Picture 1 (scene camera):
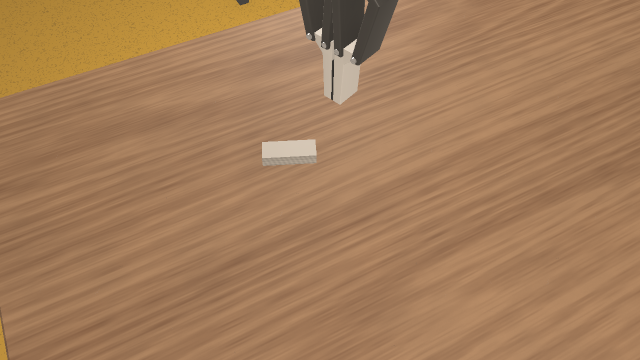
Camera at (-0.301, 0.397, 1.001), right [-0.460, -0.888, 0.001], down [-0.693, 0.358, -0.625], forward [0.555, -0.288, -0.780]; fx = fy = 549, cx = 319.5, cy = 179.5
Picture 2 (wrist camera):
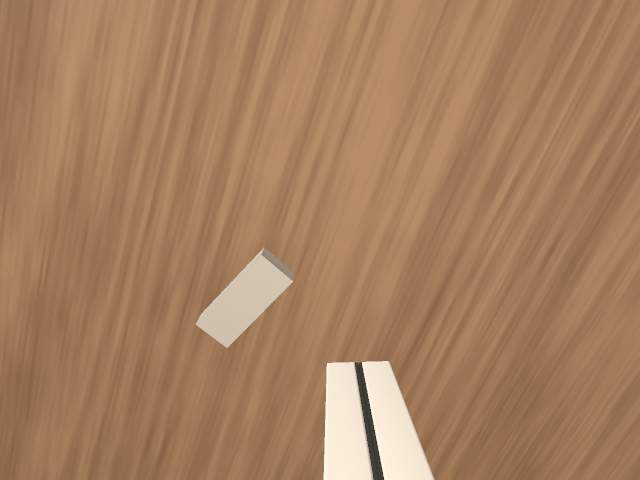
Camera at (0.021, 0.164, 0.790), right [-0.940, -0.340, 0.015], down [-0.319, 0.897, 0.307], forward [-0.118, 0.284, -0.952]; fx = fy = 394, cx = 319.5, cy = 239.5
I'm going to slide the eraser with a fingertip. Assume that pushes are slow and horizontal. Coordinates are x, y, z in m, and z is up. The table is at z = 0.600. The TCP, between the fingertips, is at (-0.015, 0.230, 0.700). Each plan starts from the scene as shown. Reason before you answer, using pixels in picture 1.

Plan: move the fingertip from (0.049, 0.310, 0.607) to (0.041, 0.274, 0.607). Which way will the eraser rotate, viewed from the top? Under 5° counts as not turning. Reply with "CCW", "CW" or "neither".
Center of mass: (289, 152)
Path: (232, 151) to (270, 143)
Looking along the push, its line passes 0.014 m left of the center of mass.
Pushing on the left turns it clockwise.
Answer: CW

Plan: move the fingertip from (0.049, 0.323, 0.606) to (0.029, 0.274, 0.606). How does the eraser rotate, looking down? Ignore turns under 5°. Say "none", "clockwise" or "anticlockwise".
Center of mass: (289, 152)
Path: (220, 157) to (275, 153)
The line of the push goes through the center of mass.
That leaves almost no lever to turn it.
Answer: none

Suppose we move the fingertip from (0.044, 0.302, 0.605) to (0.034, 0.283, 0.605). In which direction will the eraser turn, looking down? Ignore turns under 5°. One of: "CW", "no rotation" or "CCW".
Center of mass: (289, 152)
Path: (242, 153) to (265, 153)
Looking along the push, its line passes 0.002 m right of the center of mass.
That leaves almost no lever to turn it.
Answer: no rotation

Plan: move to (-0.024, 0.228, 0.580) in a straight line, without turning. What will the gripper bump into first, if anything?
Path of the gripper's tip: (340, 92) to (343, 191)
Height above the table: 0.100 m to -0.020 m
After 0.101 m, a finger hits the table at (350, 171).
Answer: The table

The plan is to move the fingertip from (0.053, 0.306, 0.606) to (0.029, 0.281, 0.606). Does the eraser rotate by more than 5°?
Center of mass: (289, 152)
Path: (234, 148) to (269, 156)
Looking along the push, its line passes 0.010 m right of the center of mass.
Pushing on the right turns it counterclockwise.
Answer: Yes.
